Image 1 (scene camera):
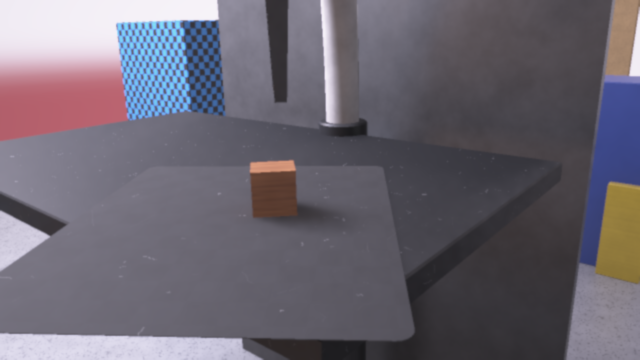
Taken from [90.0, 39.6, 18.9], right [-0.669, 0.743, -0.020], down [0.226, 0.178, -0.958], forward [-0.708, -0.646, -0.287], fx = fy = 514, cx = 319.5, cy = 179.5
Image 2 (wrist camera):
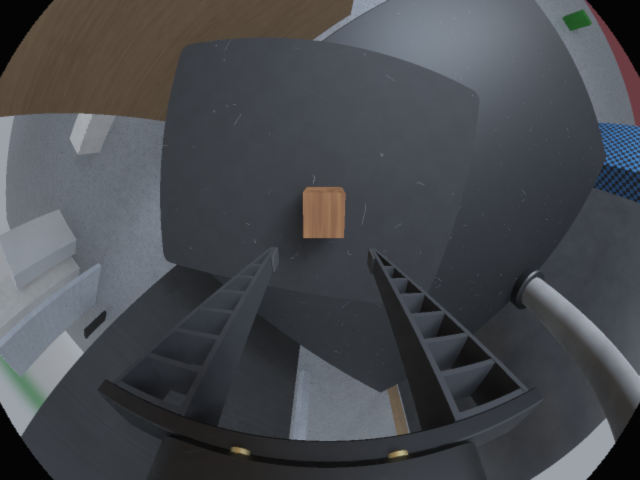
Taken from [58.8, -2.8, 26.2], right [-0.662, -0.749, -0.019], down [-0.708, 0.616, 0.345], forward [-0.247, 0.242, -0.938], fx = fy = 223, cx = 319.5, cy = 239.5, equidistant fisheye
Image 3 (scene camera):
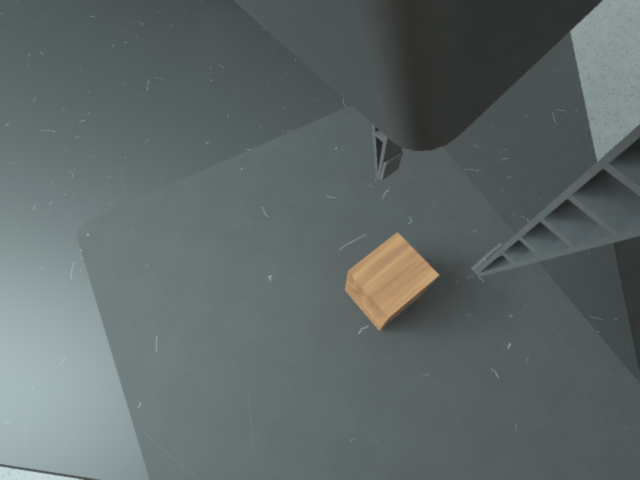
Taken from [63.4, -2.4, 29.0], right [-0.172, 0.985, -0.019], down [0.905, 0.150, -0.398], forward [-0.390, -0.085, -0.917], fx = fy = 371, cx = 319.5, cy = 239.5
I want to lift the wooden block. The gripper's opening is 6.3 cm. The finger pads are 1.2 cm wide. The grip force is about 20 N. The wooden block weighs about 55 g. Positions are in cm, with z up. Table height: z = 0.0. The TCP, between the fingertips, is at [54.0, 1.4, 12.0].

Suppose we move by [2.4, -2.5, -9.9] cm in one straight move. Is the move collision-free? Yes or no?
Yes
